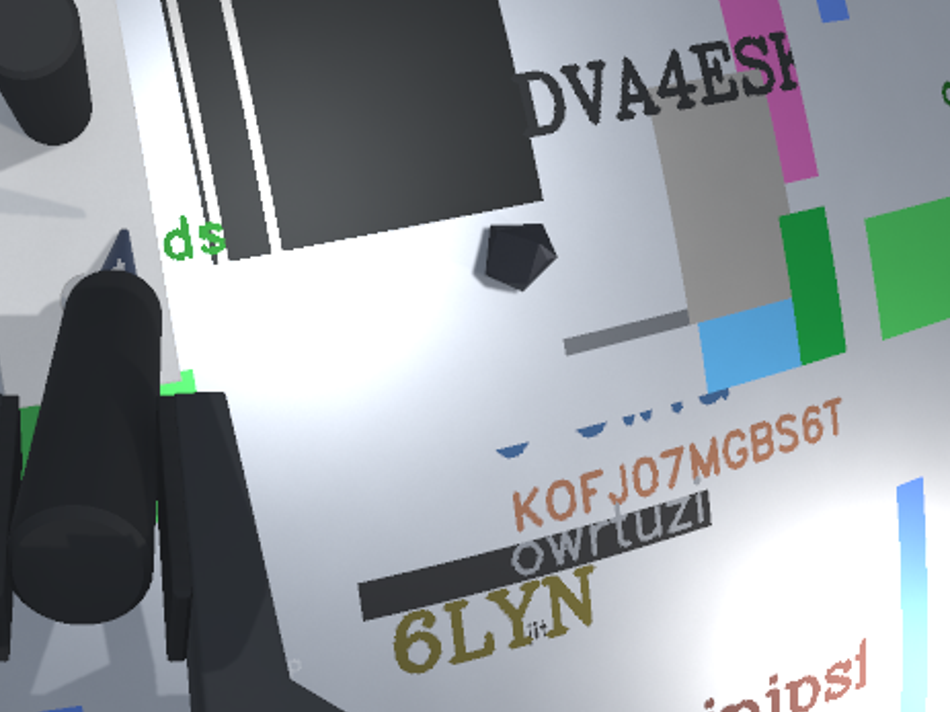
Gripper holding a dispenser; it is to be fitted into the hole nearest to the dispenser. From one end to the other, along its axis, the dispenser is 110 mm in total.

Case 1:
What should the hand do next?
Swing the dispenser's rear end 2.7 degrees right and 21.8 degrees up in the image, pivoting on its leading end. Move the dispenser 8 mm left and 13 mm down in the image. Then push it straight in.
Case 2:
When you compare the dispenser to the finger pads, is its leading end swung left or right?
Right
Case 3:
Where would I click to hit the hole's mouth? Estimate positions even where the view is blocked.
(86, 299)
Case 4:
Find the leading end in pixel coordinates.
(124, 232)
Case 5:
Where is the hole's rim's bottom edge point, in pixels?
(86, 325)
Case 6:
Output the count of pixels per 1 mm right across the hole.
5.0
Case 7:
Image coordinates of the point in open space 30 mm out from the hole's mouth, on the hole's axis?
(80, 300)
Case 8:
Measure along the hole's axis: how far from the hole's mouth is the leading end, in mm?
Unclear when looking along the axis: probably 0 to 21 mm. A side view would help.
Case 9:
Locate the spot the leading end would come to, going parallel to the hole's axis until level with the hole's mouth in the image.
(123, 235)
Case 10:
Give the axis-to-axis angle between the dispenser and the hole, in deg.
22.0
